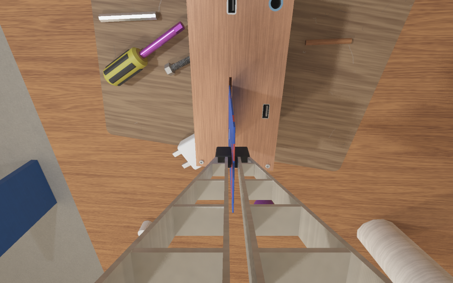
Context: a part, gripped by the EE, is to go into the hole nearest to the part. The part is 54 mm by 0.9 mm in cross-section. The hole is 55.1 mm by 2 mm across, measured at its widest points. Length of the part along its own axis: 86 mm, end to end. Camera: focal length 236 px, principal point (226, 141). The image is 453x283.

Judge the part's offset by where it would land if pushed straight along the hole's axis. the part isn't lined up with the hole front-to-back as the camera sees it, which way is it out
back, away from the camera
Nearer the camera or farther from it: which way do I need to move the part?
Nearer the camera.
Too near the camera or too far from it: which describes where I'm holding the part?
Too far from it.
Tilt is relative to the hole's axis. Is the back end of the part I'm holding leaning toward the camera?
Yes.
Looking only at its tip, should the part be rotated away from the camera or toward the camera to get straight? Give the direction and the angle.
Toward the camera, 2.8°
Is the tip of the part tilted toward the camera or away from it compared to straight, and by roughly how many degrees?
Away from the camera, 2.8°
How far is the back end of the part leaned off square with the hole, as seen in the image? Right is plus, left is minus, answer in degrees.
6.1°
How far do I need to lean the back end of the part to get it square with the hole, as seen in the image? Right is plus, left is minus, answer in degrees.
-6.1°
